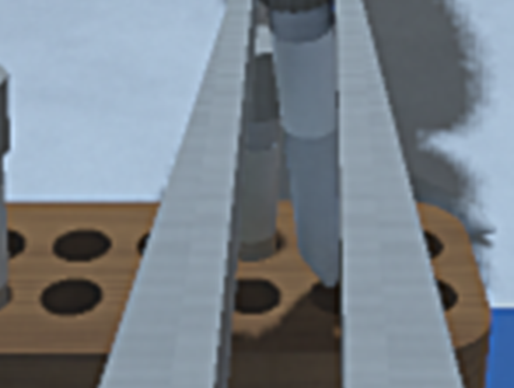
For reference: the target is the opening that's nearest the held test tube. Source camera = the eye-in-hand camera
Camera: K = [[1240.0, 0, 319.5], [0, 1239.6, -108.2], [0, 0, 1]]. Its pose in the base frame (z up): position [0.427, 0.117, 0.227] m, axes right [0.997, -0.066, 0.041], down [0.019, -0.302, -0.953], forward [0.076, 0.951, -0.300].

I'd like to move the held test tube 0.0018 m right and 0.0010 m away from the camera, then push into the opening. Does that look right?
No. Tilt the held test tube's upper end 6.5° right and 13.2° away from the camera, pivoting on its tip. Then make that move, and slide it straight in.
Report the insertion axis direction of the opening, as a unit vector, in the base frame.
[0.00, 0.00, -1.00]
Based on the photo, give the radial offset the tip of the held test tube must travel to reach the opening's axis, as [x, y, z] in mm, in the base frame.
[1.9, 0.8, 0.0]
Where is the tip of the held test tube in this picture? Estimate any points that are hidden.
(330,281)
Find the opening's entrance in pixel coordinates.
(339,295)
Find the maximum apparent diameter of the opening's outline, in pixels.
62 px
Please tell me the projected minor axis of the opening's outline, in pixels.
38 px
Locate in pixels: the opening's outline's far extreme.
(340,276)
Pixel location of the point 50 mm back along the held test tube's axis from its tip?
(305,57)
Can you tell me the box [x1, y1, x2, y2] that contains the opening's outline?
[308, 276, 370, 314]
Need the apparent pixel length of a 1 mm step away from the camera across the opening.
3.4
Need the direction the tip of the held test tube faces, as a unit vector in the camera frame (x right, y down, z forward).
[0.08, 0.86, 0.50]
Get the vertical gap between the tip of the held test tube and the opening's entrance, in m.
0.0034 m
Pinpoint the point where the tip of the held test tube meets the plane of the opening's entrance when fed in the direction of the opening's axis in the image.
(329,298)
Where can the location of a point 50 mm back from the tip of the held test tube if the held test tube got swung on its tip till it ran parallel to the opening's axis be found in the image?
(343,21)
